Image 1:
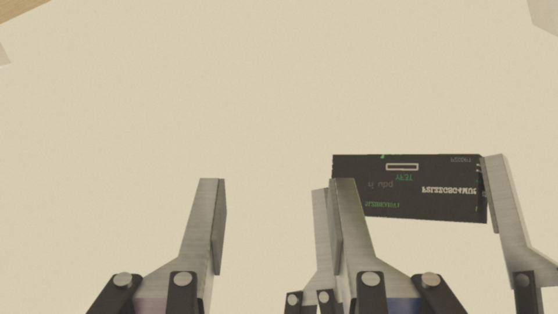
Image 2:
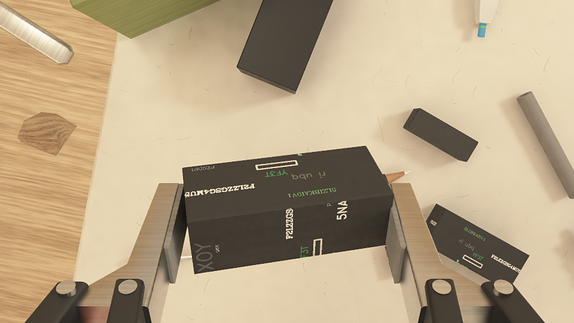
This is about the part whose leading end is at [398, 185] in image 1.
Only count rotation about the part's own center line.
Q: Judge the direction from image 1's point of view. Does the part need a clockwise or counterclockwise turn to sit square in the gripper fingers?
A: counterclockwise
